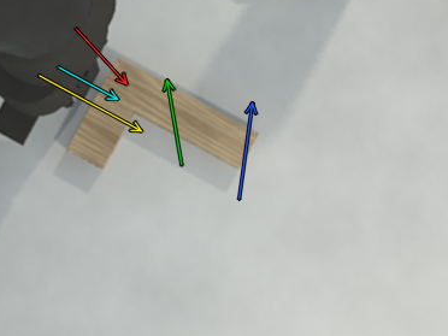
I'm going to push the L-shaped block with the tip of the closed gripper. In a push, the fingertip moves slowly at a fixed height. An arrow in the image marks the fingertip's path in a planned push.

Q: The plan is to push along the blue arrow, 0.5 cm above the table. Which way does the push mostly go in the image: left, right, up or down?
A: up

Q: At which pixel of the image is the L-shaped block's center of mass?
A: [156, 118]

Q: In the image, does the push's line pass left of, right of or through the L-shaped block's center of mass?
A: Right of it

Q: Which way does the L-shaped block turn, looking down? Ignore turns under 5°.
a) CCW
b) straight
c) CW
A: a
